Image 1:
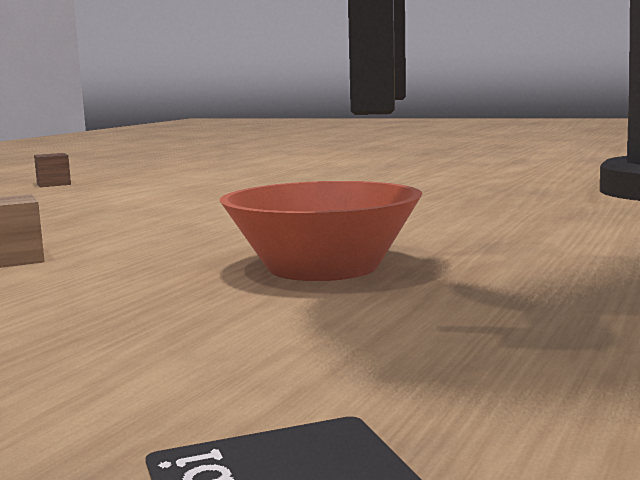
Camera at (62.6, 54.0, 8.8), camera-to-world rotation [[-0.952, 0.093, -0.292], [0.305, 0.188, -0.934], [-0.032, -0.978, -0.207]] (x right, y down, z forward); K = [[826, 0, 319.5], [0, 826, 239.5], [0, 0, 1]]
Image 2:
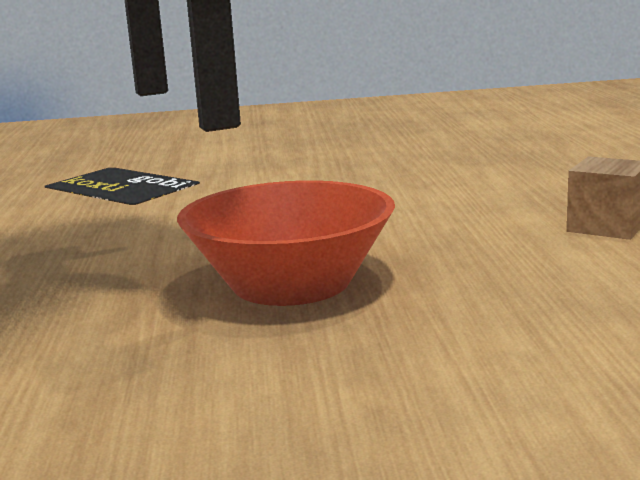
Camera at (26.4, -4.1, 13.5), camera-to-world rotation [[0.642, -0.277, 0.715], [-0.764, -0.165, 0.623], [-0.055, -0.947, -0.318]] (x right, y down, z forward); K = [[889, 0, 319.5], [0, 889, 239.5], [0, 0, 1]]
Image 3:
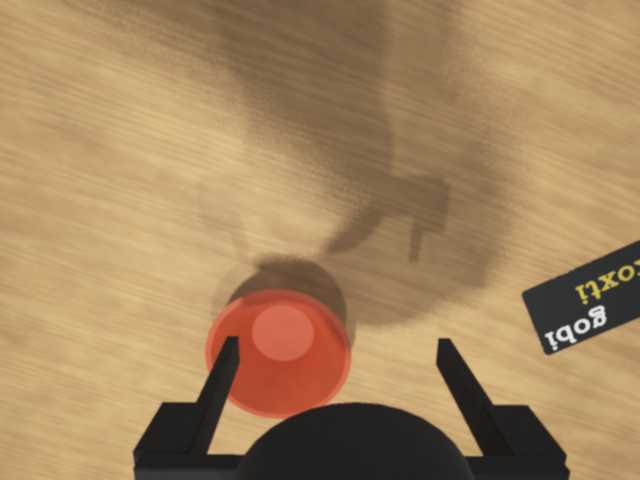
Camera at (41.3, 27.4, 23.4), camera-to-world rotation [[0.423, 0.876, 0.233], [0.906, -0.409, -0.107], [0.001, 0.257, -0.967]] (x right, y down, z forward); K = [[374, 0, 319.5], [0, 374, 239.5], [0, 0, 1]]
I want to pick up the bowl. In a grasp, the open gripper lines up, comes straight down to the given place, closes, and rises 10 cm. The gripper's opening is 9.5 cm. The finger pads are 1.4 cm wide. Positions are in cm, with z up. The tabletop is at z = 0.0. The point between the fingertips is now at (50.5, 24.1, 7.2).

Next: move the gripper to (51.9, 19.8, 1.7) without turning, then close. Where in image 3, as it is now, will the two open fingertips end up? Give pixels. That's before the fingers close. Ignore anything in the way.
(209, 343) and (355, 344)

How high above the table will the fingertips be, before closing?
1.7 cm

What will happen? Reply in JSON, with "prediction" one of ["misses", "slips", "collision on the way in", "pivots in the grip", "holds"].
{"prediction": "holds"}
